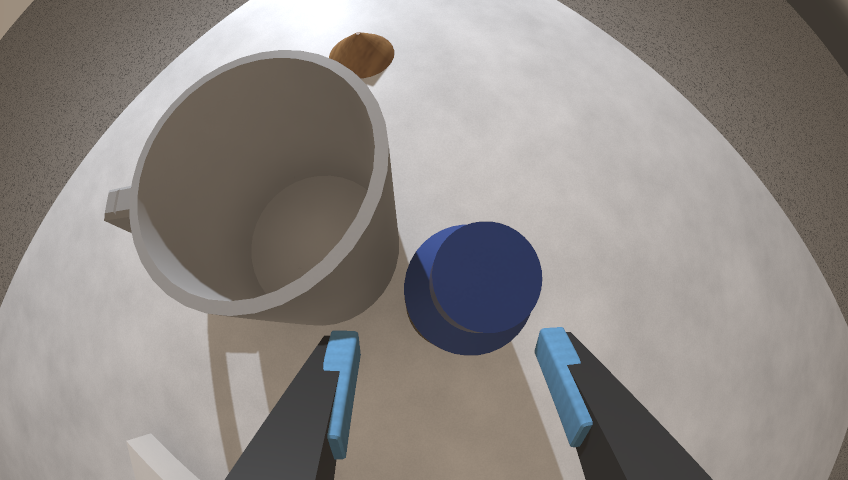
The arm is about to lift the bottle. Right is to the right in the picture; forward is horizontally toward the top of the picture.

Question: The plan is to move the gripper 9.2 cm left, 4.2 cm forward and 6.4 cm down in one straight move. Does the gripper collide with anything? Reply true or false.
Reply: true

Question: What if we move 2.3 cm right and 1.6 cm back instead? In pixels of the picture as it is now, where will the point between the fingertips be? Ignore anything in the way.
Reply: (538, 400)

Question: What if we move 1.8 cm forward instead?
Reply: (449, 274)

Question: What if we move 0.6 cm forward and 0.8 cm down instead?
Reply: (447, 320)

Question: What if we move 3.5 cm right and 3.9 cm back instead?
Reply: (576, 472)

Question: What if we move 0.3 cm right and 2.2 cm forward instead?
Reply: (461, 257)

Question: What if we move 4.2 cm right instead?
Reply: (601, 335)

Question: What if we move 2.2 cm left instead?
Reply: (363, 343)

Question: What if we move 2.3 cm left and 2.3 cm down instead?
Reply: (367, 340)
